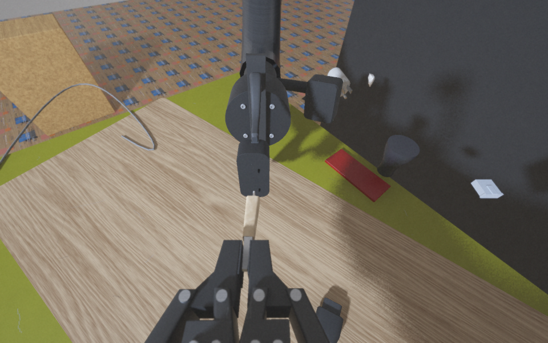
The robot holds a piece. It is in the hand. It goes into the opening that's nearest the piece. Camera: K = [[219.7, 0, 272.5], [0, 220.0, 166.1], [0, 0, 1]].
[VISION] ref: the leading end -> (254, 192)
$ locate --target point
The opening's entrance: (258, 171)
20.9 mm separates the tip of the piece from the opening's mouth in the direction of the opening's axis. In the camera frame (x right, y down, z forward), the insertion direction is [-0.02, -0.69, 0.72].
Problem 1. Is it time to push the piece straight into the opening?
No. Swing the piece's back end 3° to the right, pivoting on its leading end. Shift the piece 2.6 mm to the right and 0.8 mm further from the camera. Then push it straight in.

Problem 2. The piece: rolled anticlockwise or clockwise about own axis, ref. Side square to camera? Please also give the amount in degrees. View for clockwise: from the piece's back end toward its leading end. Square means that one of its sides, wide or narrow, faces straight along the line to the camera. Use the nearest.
Can't tell exactly from this view: somewhere between 7° clockwise and 55° anticlockwise. A closer look or another angle would help.

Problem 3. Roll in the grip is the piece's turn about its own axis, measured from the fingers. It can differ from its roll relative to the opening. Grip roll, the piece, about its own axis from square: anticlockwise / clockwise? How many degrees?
Can't tell exactly from this view: somewhere between 29° clockwise and 32° anticlockwise. I'd look again from closer, or from another side.

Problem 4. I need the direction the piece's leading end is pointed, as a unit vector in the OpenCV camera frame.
[0.03, -0.70, 0.71]

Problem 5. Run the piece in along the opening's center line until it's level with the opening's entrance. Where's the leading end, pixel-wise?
(255, 170)

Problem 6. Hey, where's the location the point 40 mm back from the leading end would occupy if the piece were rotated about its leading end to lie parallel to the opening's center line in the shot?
(251, 250)

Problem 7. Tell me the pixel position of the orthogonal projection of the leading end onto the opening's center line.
(258, 193)
